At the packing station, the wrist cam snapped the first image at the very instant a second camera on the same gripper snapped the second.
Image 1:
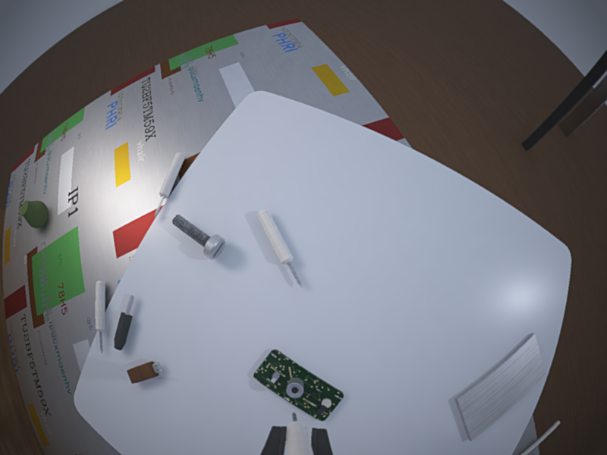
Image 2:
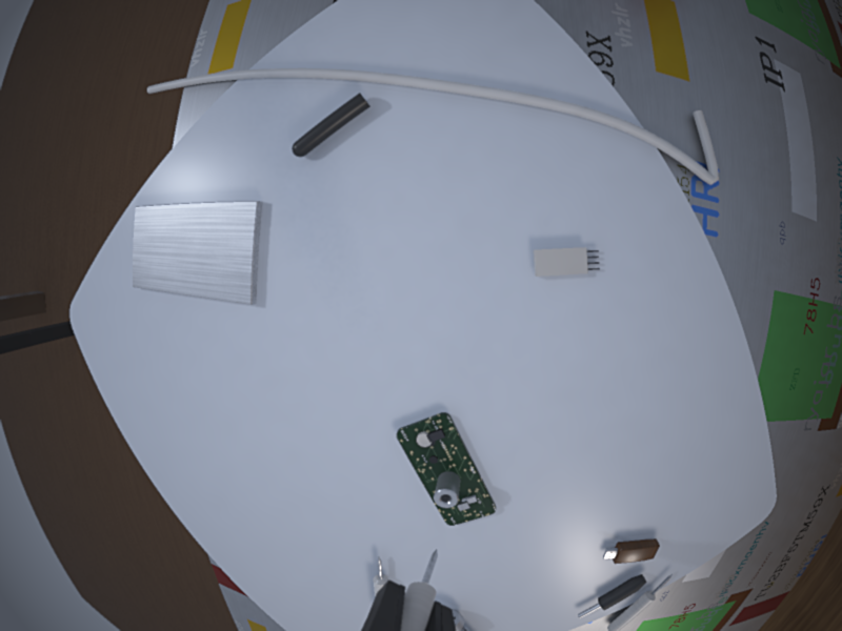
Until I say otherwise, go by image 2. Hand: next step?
Swing the gripped probe's back end 5° right and 3° farther from the camera, pivoting on its tip. Move the gripped probe 2 mm farther from the camera. Then guide it straight in.
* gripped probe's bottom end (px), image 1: [293, 412]
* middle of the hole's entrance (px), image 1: [294, 390]
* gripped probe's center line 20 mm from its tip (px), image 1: [295, 427]
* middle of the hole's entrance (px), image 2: [445, 499]
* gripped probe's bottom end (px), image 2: [436, 549]
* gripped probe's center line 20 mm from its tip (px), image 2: [424, 585]
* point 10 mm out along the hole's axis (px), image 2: [443, 512]
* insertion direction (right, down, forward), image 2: [0.17, -0.14, 0.98]
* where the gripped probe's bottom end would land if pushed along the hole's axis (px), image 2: [446, 495]
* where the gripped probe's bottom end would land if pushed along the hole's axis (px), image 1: [295, 393]
